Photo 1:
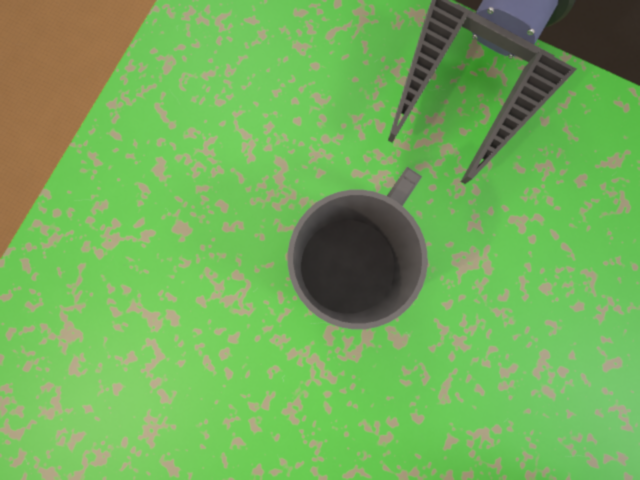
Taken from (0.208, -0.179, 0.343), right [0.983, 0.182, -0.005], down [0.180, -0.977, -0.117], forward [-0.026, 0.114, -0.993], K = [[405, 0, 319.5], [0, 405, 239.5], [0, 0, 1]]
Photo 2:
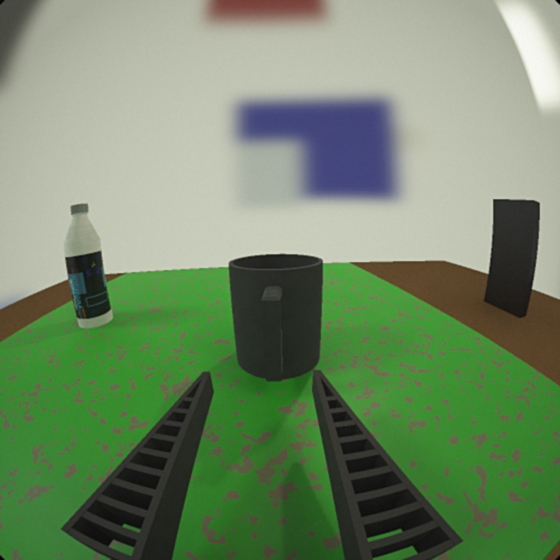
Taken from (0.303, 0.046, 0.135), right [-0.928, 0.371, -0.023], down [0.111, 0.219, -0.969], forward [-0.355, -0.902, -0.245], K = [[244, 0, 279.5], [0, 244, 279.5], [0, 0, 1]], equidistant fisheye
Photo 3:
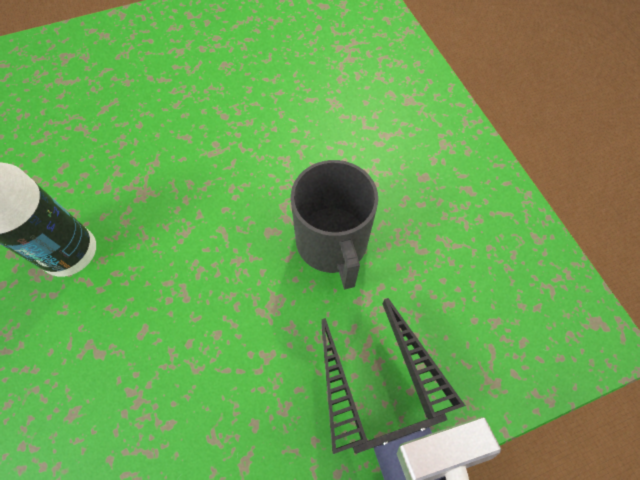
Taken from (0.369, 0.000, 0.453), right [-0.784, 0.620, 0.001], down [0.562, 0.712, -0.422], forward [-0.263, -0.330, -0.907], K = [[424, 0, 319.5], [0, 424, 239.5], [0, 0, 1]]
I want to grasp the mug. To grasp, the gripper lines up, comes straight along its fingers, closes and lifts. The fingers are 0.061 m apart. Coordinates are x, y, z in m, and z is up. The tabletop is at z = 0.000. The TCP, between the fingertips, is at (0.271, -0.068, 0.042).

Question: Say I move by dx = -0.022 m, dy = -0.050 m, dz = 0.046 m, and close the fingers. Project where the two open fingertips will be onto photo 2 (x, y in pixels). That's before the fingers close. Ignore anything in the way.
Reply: (225, 285) and (308, 283)

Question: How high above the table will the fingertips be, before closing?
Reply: 0.088 m

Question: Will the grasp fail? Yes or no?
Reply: No
